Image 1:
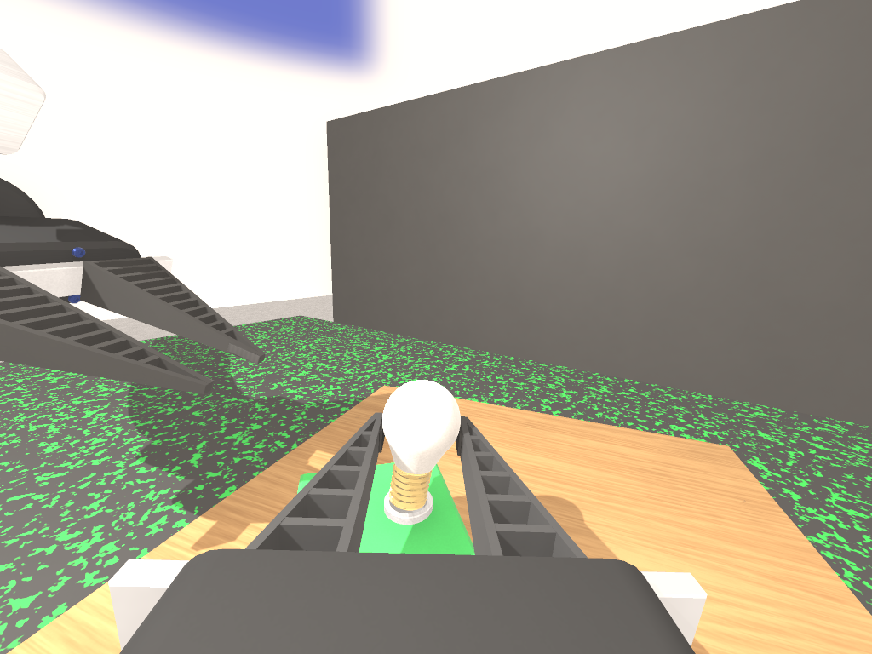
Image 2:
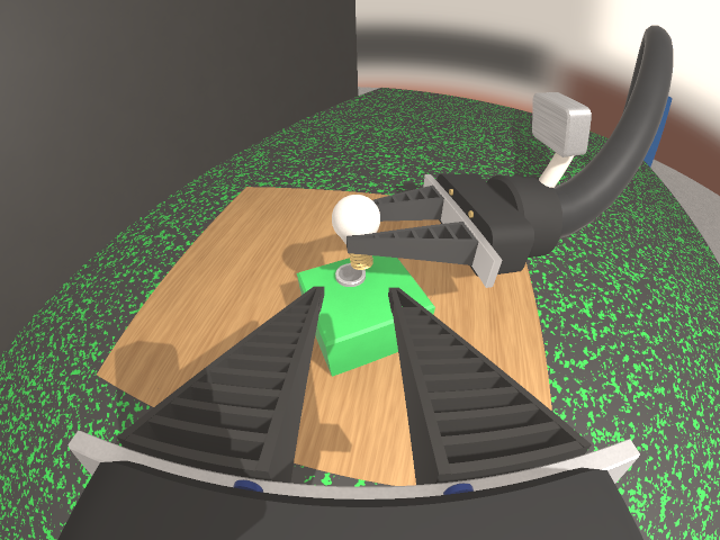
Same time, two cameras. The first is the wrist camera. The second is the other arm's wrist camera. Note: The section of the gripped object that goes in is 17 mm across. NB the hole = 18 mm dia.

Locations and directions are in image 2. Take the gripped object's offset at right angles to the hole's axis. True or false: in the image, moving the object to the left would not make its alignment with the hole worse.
True
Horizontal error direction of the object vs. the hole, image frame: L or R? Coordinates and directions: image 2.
R
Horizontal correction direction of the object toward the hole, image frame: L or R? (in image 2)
L
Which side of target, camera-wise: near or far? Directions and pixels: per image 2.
Far.
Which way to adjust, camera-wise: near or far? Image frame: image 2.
Near.
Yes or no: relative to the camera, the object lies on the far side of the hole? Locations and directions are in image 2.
Yes
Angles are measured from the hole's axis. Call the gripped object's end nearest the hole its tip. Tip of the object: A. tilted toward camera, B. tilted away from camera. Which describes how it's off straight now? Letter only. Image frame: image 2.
A
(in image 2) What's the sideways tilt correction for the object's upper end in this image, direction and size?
Right, 5°
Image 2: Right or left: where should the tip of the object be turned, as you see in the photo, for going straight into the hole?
left
